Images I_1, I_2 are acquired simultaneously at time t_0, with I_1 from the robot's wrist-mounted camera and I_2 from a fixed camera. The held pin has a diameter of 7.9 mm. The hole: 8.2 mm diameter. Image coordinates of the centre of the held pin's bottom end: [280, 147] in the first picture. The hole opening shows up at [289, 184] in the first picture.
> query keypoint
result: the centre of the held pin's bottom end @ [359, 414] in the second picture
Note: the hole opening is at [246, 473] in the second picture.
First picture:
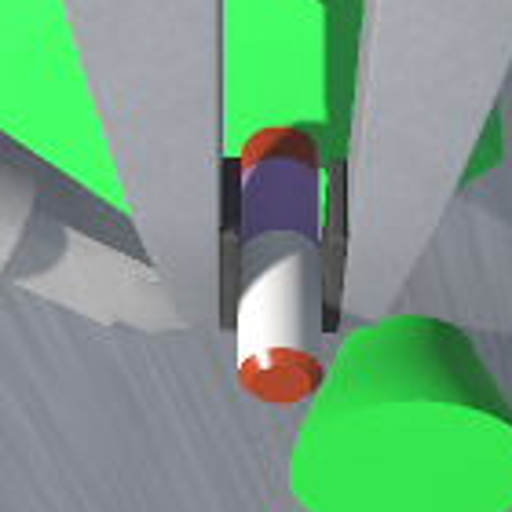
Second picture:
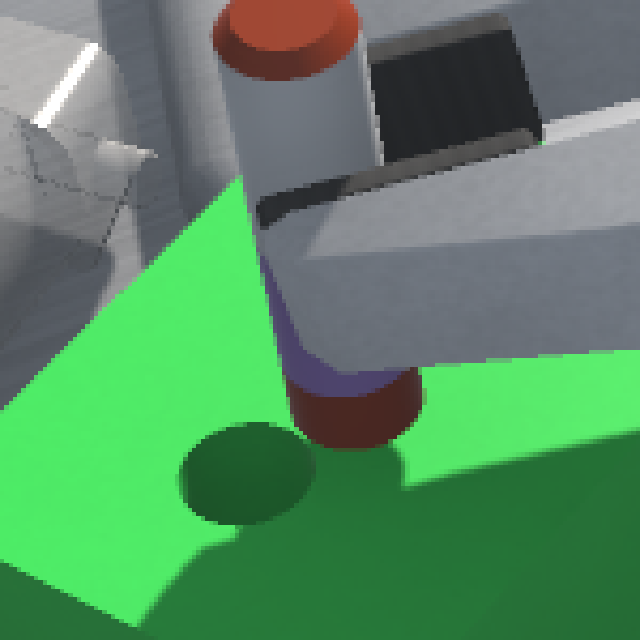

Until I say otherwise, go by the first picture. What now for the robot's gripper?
Shift the held pin 1 mm to the right and 7 mm further from the camera. Then guide it straight in.
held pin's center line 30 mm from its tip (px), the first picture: [280, 376]
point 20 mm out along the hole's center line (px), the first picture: [289, 331]
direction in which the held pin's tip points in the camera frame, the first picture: [-0.01, -0.83, 0.55]
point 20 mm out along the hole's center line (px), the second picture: [179, 230]
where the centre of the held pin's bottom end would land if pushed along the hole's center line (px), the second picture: [364, 436]
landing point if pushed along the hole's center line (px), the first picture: [280, 133]
